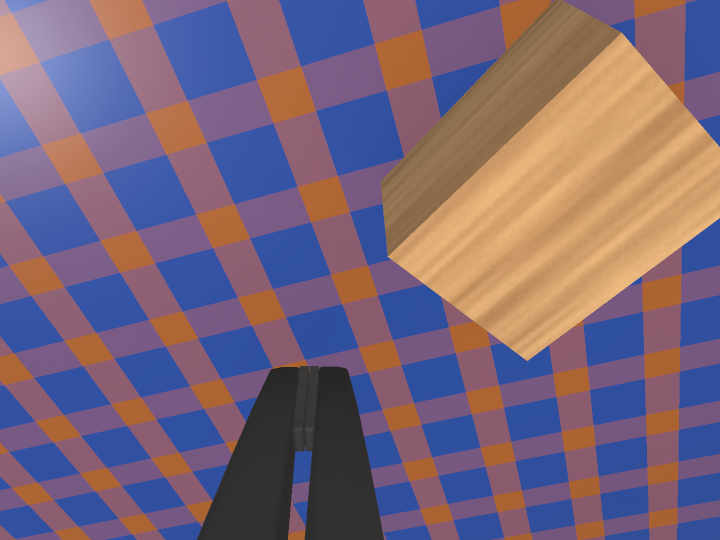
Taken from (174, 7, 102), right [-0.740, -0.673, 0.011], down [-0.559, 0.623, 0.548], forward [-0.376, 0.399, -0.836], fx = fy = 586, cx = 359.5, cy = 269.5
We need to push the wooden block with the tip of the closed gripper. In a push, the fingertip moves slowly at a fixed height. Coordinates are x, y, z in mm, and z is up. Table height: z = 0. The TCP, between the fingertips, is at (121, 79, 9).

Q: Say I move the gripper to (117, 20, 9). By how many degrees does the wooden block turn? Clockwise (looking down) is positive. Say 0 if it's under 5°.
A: -36

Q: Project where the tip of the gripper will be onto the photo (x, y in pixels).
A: (541, 205)

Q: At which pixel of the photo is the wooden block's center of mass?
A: (541, 185)
